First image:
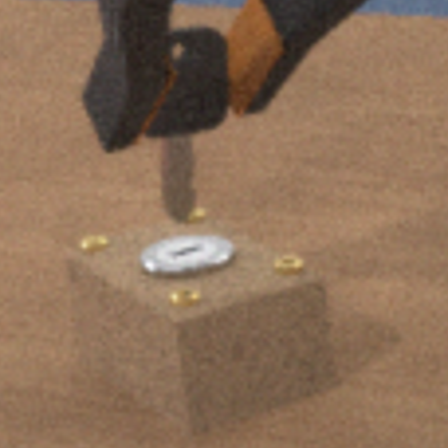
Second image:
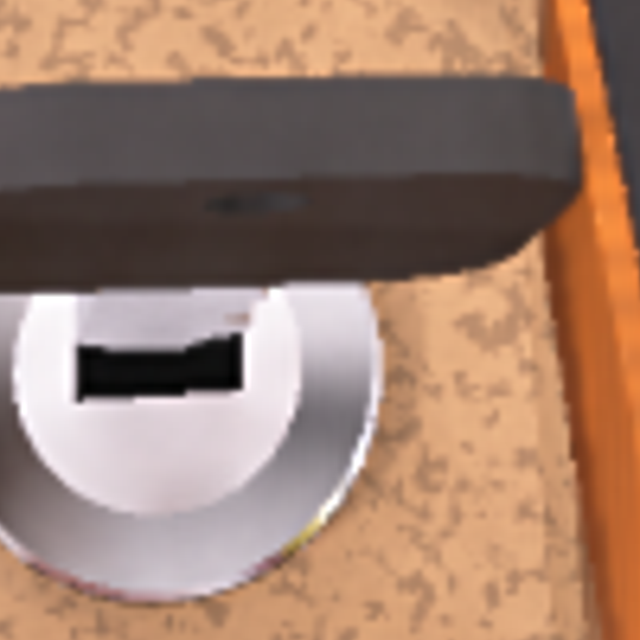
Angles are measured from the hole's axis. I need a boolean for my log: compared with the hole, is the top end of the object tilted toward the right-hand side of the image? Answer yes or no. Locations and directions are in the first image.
yes
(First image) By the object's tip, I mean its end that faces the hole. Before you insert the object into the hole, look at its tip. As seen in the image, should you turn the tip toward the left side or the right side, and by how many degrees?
The right side, 6.3 degrees
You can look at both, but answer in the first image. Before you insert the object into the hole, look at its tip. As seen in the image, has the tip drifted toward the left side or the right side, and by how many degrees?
The left side, 6.3 degrees
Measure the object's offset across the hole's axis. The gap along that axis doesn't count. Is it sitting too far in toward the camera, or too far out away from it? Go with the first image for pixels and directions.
Too far out away from it
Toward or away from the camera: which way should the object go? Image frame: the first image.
Toward the camera
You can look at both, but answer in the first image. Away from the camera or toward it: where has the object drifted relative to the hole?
Away from it
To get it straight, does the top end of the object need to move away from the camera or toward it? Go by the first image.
Toward
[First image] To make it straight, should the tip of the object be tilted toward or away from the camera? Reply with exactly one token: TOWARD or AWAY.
AWAY
